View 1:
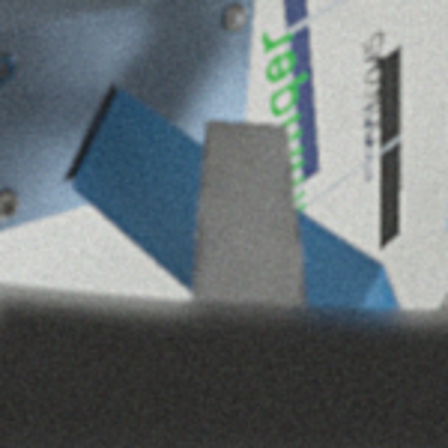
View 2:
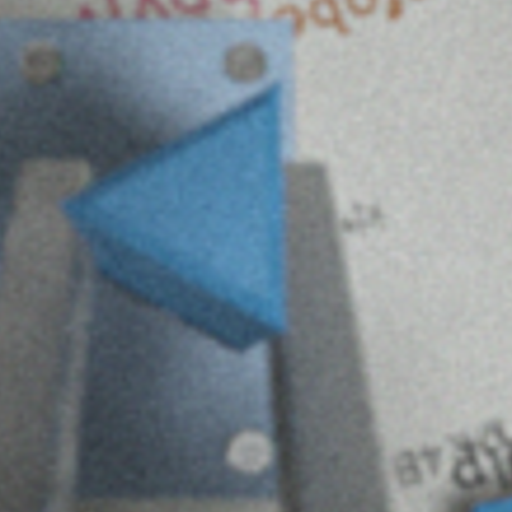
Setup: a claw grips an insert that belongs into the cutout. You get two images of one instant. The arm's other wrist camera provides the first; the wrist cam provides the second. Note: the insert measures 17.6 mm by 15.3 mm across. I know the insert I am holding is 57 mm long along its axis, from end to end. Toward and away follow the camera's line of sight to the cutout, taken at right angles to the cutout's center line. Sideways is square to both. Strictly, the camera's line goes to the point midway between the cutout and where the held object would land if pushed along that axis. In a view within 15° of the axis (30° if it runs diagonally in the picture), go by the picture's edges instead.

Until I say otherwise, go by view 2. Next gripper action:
It's lined up and straight, so guide it straight in.

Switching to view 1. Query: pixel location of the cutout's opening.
[111, 140]

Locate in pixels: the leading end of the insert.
[114, 142]

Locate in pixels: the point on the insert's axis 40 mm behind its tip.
[284, 270]

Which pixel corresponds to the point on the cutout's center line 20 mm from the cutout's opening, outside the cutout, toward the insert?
[185, 196]

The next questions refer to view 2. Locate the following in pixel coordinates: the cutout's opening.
[194, 273]

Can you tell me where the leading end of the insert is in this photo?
[194, 272]

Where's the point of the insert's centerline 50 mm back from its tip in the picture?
[206, 214]

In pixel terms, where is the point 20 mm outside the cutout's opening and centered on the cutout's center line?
[197, 255]

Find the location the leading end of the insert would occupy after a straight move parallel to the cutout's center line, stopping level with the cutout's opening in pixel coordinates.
[194, 273]

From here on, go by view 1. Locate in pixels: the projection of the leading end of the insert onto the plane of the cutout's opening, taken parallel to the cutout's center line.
[111, 140]
